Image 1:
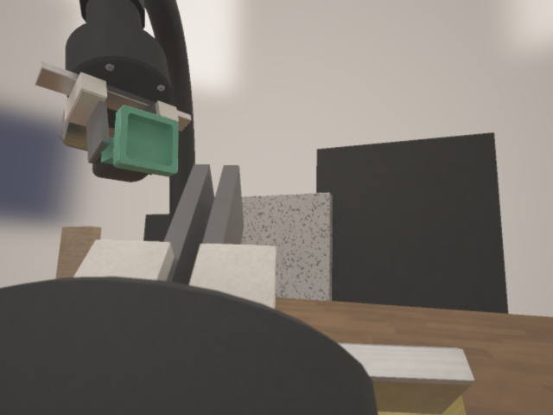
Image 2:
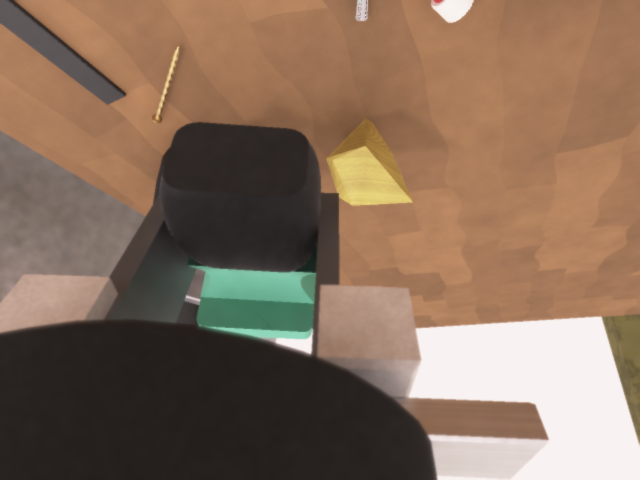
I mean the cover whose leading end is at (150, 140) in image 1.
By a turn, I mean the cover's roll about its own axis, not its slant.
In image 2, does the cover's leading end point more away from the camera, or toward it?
Away
